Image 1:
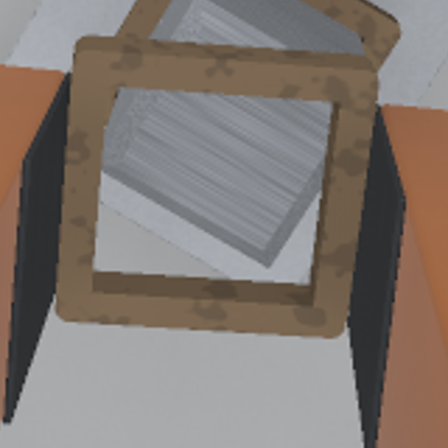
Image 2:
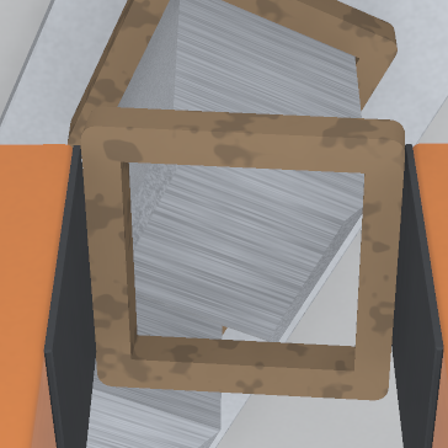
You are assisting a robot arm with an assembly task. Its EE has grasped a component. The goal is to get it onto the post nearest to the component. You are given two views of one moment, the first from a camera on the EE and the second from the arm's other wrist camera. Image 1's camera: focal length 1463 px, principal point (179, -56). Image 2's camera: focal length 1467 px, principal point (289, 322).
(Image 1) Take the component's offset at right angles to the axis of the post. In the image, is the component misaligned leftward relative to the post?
Yes
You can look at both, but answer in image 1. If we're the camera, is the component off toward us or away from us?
away from us
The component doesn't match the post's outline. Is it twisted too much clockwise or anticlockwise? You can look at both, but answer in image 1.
anticlockwise
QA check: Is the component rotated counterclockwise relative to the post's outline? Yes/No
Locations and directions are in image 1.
Yes
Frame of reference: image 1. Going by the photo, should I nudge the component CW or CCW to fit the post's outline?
Nudge it 25.4° CW.
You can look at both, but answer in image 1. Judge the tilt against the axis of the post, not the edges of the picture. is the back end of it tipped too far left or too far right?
right
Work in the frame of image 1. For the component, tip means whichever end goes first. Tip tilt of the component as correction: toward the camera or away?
As correction, the tip should be tilted 7.3° away from the camera.
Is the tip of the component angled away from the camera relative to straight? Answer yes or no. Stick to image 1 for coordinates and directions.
no
